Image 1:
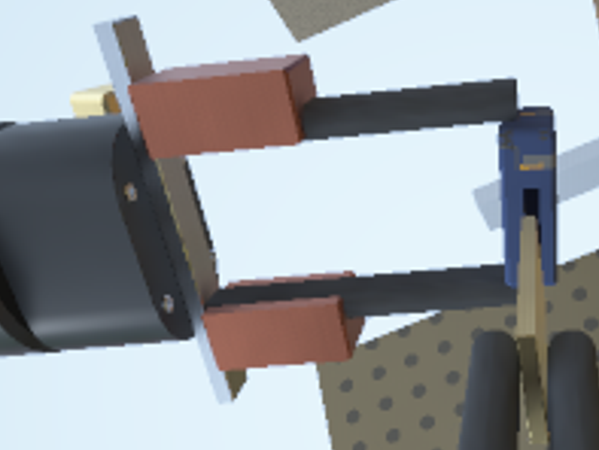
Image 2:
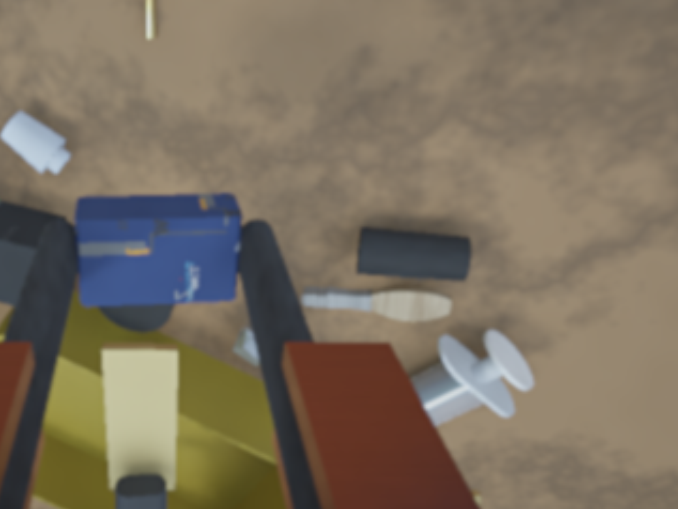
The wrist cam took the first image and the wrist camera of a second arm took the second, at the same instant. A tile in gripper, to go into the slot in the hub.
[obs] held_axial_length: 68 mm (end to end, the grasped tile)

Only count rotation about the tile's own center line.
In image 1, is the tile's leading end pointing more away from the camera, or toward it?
away
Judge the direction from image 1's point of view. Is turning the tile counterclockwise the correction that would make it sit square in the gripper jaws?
no
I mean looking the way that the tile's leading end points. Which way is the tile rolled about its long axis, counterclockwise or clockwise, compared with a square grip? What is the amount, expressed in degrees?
6 degrees counterclockwise
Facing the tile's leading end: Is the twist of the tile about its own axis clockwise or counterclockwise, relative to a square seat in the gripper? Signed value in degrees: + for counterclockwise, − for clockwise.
-6
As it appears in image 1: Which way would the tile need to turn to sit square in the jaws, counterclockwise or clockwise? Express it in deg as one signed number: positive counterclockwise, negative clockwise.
-6
